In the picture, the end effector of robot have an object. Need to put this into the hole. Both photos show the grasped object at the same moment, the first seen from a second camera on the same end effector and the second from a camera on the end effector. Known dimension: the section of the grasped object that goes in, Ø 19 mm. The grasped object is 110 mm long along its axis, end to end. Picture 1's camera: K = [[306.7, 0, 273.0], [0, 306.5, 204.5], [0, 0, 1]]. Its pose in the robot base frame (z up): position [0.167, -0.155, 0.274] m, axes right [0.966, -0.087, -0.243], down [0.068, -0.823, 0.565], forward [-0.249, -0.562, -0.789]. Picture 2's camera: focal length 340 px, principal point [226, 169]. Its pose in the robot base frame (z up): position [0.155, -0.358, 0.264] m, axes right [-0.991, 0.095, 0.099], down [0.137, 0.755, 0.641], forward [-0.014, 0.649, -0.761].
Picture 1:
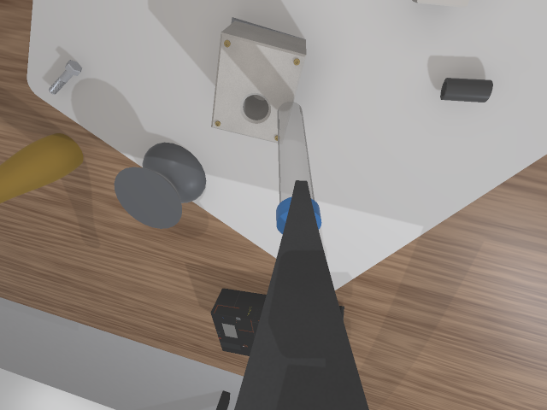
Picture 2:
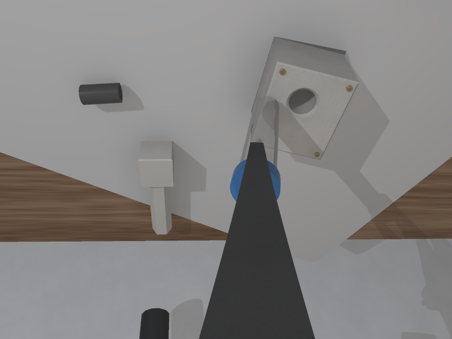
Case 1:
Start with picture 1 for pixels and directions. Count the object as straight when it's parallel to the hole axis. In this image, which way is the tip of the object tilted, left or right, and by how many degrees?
Left, 6 degrees

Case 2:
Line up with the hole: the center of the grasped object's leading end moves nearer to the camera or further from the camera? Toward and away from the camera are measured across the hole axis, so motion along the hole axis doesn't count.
Further

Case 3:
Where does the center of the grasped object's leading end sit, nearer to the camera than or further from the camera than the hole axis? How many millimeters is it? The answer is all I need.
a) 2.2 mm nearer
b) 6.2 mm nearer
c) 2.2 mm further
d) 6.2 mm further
b

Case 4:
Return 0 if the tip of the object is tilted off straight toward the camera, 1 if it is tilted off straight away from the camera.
0
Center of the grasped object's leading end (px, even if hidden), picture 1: [289, 112]
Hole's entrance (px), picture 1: [255, 108]
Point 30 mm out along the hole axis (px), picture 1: [250, 124]
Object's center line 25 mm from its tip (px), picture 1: [291, 131]
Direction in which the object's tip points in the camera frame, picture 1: [-0.01, -0.72, 0.69]
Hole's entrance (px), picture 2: [302, 103]
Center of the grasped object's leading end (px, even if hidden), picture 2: [266, 108]
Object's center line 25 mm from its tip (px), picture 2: [264, 120]
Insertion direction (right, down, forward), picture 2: [0.07, -0.61, 0.79]
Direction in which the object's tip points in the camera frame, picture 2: [0.15, -0.49, 0.86]
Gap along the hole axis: 8.2 mm
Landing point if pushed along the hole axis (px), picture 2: [266, 103]
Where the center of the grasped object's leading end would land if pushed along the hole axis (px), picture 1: [290, 108]
